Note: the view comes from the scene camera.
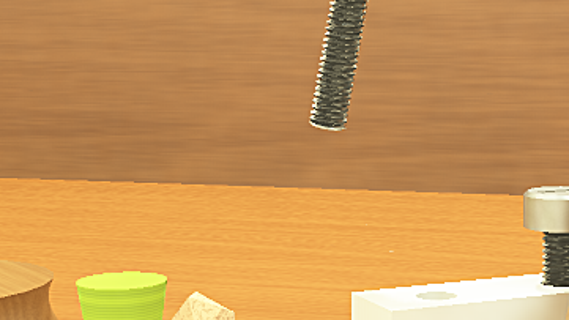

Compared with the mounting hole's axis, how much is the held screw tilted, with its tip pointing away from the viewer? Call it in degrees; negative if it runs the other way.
7.2

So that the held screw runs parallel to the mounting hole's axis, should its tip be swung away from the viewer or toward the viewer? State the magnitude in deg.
7.2° toward

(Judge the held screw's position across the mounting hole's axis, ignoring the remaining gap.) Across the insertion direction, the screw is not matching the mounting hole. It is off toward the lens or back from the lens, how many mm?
Back from the lens, 31.8 mm.

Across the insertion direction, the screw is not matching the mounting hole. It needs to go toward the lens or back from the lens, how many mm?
Toward the lens, 31.8 mm.
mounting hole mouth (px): (436, 295)
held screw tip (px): (327, 126)
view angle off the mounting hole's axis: 78.3°
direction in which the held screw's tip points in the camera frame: [-0.18, 0.95, 0.25]
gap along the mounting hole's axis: 38.8 mm
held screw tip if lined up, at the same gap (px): (435, 135)
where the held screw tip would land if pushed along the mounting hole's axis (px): (329, 272)
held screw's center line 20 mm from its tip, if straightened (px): (325, 49)
